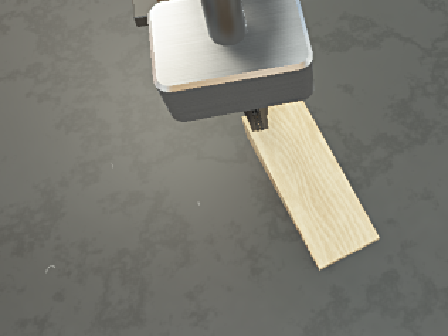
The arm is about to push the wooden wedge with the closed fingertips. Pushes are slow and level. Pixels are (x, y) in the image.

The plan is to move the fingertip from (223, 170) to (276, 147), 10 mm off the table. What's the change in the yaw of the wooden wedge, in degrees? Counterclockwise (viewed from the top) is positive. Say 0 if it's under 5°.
-16
